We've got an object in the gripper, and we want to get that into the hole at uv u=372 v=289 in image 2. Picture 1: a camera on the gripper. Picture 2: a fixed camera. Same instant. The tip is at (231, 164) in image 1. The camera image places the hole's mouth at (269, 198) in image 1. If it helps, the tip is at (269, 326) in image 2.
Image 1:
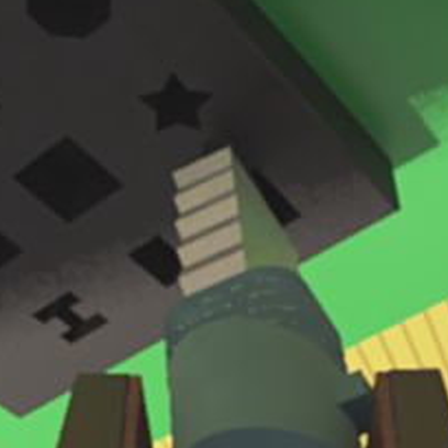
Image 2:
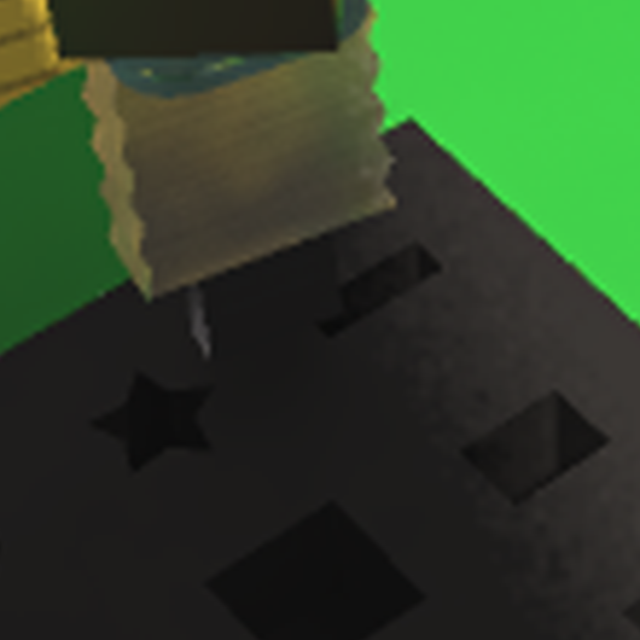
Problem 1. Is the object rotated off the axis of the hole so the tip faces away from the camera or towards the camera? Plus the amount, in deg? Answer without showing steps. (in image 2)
Towards, 5°
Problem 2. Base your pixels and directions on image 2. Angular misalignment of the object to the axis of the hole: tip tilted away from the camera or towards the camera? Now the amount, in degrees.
Towards, 5°
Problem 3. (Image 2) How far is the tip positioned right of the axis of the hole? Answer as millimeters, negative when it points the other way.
-9.6
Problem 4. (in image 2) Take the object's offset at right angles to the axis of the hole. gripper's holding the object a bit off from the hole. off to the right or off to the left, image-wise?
to the left
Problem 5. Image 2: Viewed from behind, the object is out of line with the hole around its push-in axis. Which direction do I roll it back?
Counterclockwise
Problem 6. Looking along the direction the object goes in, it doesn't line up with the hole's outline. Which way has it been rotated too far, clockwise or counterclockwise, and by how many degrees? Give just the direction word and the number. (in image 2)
clockwise 11
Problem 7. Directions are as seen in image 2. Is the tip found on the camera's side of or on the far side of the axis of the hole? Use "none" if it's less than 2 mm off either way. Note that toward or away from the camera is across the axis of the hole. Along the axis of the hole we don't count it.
Camera's side
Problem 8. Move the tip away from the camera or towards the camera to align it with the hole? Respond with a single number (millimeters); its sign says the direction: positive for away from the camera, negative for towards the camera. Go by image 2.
5.2
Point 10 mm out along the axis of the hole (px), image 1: (270, 239)
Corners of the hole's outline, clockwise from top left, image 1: (234, 180), (255, 167), (303, 215), (282, 227)
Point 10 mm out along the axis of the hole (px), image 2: (366, 216)
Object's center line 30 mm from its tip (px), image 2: (231, 71)
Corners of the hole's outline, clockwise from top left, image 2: (299, 310), (415, 240), (444, 268), (328, 339)
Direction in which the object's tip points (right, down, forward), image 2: [0.02, 0.77, 0.64]
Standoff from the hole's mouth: 2.4 mm
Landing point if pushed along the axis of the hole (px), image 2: (271, 343)
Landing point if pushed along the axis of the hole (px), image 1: (231, 155)
